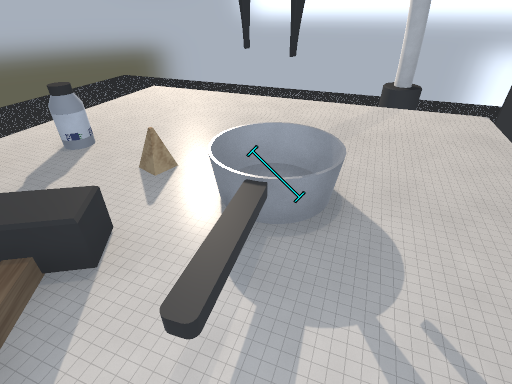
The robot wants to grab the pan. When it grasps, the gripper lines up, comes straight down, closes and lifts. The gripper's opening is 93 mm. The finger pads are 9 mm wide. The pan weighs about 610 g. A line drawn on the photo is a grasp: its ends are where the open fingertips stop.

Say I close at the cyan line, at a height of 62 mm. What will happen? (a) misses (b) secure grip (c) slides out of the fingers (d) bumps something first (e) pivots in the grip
a
